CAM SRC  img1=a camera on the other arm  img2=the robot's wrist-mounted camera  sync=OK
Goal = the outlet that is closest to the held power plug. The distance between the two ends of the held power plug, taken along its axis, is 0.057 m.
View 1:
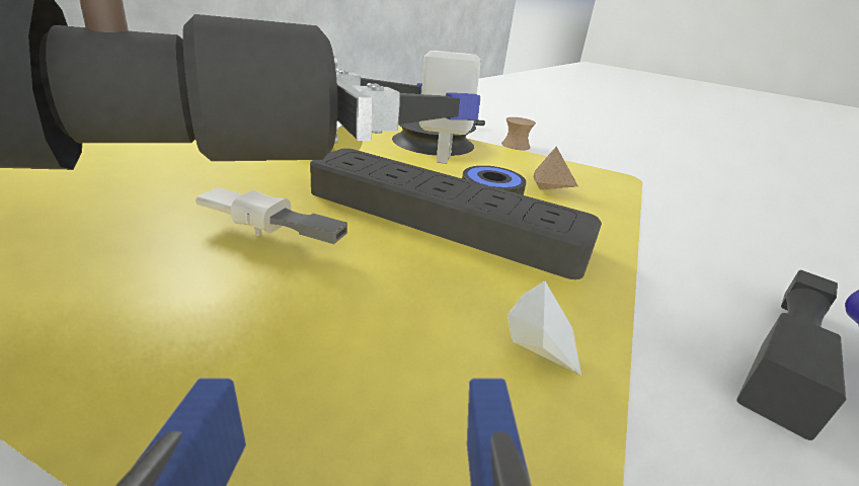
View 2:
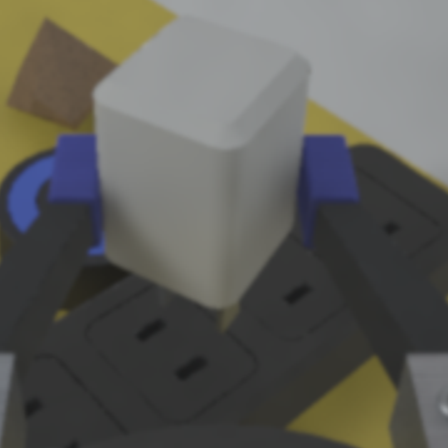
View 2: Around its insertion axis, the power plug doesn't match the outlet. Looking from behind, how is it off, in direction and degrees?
Counter-clockwise by 17°
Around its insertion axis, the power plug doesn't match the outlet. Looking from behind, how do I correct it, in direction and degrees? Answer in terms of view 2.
Clockwise by 17°
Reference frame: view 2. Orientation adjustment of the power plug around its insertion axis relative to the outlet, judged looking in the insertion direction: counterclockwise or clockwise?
clockwise
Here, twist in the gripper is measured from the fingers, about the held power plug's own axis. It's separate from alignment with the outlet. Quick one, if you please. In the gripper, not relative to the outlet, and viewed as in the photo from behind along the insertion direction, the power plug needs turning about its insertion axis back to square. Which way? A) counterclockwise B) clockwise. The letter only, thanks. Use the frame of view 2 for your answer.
A
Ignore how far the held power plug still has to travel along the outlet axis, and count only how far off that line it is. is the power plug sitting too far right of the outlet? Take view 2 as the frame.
yes
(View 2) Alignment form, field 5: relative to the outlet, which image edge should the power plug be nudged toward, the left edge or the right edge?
Left edge
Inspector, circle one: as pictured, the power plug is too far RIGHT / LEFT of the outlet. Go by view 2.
Right
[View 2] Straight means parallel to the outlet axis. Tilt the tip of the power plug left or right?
Left
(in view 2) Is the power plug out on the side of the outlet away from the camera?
No
